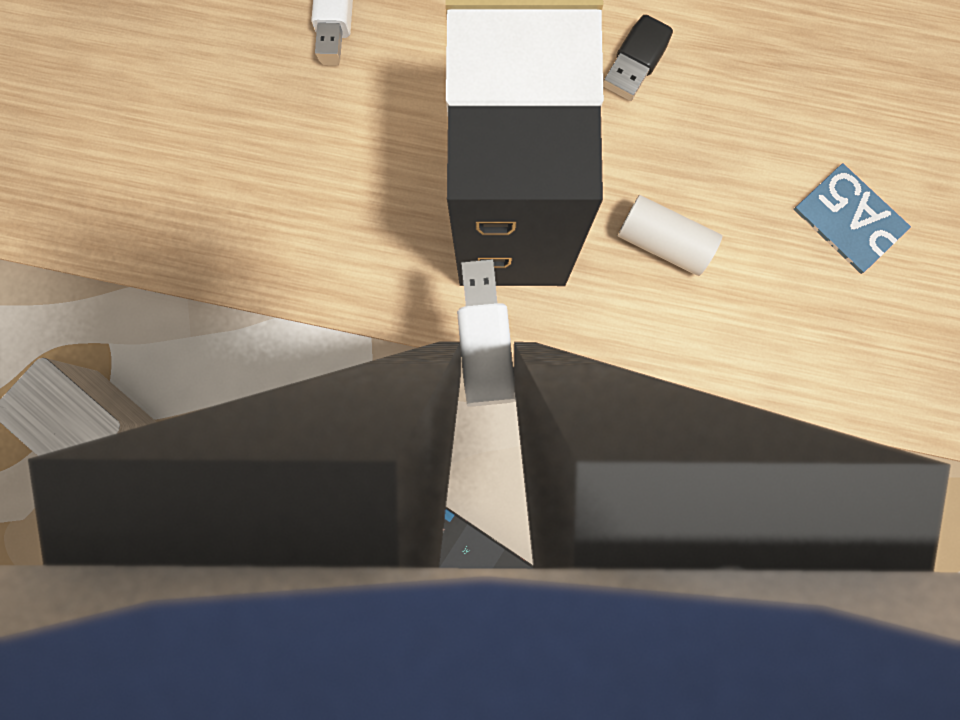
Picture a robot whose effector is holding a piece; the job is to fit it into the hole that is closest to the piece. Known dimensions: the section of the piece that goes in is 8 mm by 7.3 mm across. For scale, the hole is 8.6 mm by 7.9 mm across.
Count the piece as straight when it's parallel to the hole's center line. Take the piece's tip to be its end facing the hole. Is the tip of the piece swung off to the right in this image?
No.
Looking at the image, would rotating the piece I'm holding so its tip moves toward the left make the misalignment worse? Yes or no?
Yes
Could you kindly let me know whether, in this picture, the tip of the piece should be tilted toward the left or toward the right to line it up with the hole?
The tip should be tilted toward the right.
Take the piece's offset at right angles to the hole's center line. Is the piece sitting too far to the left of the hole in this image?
Yes
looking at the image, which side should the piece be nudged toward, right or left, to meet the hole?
right
